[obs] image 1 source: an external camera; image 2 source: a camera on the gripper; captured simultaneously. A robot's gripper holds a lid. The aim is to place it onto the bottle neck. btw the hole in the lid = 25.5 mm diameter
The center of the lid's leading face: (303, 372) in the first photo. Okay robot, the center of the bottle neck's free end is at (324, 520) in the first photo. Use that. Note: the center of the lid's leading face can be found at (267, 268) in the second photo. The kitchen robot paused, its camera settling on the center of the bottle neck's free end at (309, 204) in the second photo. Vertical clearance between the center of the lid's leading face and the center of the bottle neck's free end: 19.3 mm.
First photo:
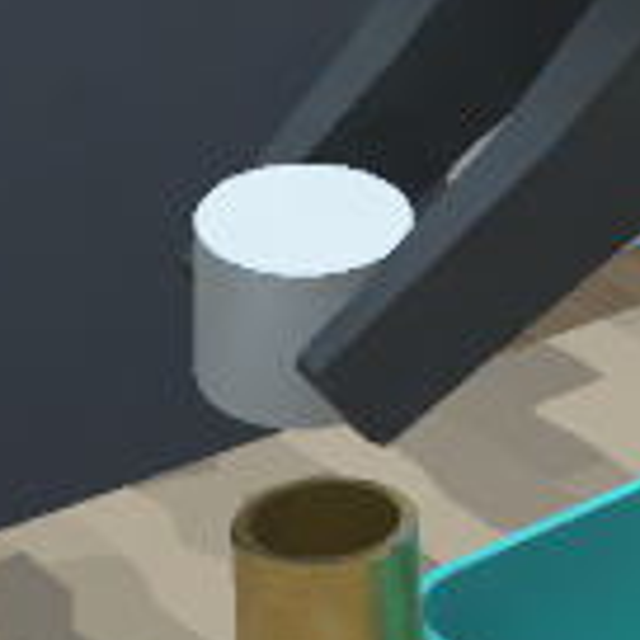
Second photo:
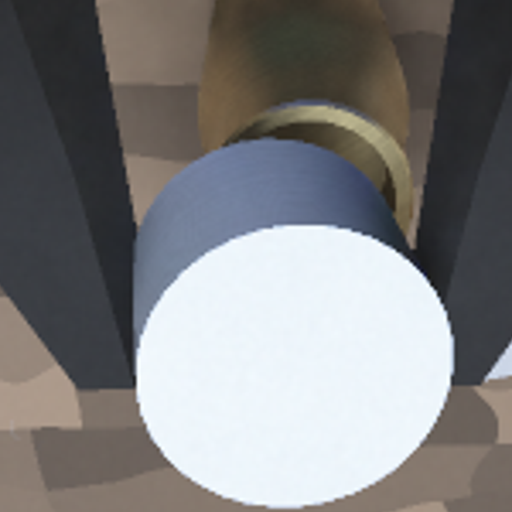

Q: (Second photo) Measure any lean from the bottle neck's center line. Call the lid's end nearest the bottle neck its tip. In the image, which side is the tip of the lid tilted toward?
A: Left
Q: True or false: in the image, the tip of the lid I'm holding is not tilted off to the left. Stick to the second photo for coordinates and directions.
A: False
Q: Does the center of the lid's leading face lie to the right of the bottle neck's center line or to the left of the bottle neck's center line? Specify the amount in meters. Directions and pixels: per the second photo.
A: left, 0.005 m
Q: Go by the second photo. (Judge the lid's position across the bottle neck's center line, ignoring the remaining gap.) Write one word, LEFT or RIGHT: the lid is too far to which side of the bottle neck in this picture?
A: LEFT
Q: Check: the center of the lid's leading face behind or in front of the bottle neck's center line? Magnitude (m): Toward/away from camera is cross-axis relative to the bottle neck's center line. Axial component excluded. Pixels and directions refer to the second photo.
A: 0.000 m
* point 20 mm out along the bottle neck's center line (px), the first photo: (317, 382)
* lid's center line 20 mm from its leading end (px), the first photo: (303, 239)
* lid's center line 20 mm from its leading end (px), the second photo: (291, 357)
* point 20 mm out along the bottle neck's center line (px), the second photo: (315, 274)
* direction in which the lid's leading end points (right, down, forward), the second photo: [-0.11, -0.48, 0.87]
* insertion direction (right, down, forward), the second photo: [0.01, -0.49, 0.87]
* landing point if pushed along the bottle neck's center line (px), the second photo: (267, 202)
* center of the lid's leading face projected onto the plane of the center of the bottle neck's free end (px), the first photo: (310, 504)
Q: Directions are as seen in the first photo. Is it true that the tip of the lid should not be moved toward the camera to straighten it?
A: No
